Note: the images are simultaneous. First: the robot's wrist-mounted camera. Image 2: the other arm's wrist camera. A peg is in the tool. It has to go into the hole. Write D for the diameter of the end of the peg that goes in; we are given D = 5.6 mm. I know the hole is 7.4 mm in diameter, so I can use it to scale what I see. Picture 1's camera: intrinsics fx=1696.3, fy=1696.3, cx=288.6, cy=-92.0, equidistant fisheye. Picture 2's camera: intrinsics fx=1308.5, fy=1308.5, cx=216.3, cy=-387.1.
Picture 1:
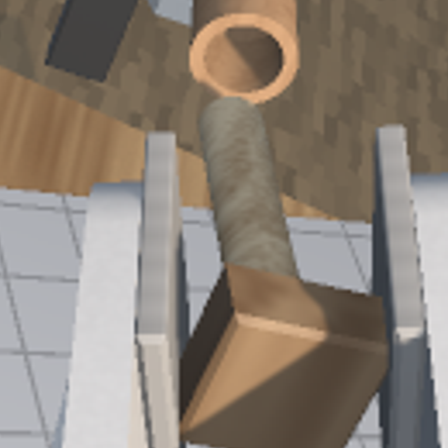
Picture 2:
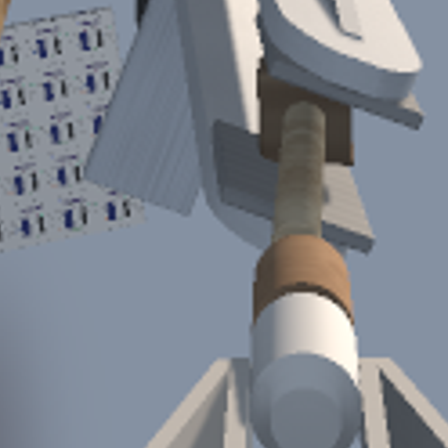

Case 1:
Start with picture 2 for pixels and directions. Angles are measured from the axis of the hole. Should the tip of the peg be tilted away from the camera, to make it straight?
No
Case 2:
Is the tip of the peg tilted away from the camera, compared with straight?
Yes
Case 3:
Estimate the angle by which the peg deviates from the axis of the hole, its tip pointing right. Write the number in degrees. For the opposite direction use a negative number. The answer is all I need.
-3.1
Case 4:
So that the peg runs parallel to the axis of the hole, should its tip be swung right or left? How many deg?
right, 3.1°
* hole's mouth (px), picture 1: (243, 59)
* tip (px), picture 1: (230, 121)
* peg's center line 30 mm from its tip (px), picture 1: (276, 352)
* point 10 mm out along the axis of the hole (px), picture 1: (243, 122)
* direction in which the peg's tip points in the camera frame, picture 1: [-0.14, -0.45, 0.88]
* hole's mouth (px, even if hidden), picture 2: (301, 281)
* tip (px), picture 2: (295, 247)
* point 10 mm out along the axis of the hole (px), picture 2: (300, 236)
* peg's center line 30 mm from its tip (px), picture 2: (305, 117)
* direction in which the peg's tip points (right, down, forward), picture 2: [-0.10, 0.10, -0.99]
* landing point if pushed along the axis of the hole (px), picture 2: (296, 292)
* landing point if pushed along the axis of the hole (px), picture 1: (230, 60)
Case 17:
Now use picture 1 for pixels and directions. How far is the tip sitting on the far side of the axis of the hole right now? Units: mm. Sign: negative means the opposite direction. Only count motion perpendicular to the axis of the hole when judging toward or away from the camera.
0.1
